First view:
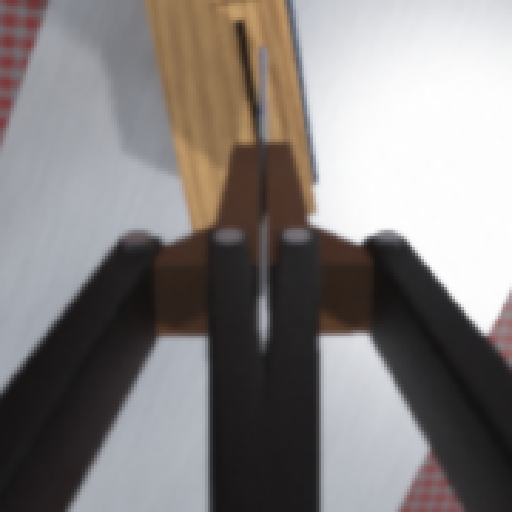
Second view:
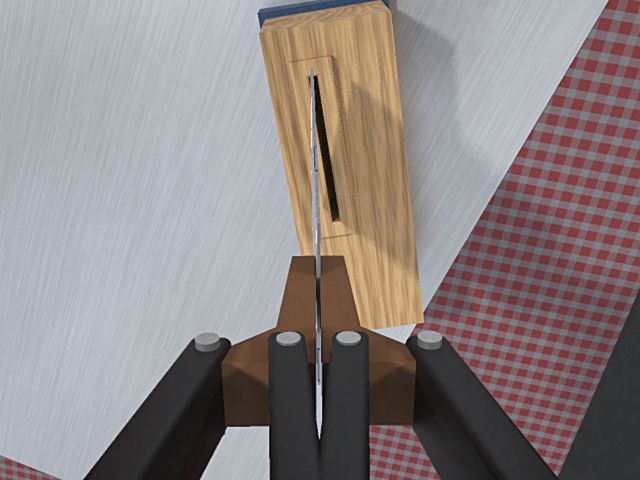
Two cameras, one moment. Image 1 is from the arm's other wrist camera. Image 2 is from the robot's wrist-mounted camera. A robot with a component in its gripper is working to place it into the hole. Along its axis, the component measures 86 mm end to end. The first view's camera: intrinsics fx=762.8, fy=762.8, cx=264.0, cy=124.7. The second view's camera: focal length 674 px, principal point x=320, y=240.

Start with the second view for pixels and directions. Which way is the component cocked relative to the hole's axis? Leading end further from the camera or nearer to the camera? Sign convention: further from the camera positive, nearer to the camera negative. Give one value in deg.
-12

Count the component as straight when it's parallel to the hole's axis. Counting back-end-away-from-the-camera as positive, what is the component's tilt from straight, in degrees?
12 degrees

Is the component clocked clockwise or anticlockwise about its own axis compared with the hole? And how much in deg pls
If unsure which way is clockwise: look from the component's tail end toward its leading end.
clockwise, 9°

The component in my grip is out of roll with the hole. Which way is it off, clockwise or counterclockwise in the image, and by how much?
Clockwise, by 9°.

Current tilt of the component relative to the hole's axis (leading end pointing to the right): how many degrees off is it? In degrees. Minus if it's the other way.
0

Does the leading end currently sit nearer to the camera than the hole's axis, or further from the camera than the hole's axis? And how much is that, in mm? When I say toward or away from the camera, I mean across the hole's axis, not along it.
nearer, 7.7 mm

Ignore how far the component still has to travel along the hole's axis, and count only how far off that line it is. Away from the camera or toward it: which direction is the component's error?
Toward the camera.

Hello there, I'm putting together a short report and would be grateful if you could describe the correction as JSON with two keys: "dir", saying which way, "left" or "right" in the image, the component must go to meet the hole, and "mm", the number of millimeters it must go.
{"dir": "right", "mm": 4.4}

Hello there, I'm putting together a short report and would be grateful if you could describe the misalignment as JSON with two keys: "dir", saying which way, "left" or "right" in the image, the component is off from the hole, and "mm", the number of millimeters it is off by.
{"dir": "left", "mm": 4.4}

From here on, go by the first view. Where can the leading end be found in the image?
x=266, y=133

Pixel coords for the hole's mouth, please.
x=253, y=103

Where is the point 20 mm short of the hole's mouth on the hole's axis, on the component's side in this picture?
x=252, y=119

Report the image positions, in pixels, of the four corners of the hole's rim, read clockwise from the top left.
x=234, y=21, x=243, y=19, x=270, y=180, x=261, y=181

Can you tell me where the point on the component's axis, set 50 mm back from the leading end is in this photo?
x=264, y=152

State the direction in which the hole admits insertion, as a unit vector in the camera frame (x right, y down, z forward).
[0.00, -0.28, 0.96]

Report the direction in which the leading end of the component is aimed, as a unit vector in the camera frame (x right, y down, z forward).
[0.02, -0.09, 1.00]

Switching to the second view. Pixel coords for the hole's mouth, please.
x=325, y=153

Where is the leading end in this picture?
x=312, y=141

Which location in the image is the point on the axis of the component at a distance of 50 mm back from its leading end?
x=315, y=225

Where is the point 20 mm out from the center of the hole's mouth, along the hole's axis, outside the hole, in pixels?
x=326, y=171

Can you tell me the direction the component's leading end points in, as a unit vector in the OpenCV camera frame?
[-0.03, -0.60, 0.80]

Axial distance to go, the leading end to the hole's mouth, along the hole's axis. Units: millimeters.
10.4 mm

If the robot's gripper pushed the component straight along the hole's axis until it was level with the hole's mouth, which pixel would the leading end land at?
x=312, y=133

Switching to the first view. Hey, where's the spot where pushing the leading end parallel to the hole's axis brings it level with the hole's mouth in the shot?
x=266, y=124

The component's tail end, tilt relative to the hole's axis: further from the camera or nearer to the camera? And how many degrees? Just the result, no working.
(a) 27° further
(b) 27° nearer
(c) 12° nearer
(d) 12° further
c

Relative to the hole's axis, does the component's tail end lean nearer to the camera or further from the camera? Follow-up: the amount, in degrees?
nearer, 12°
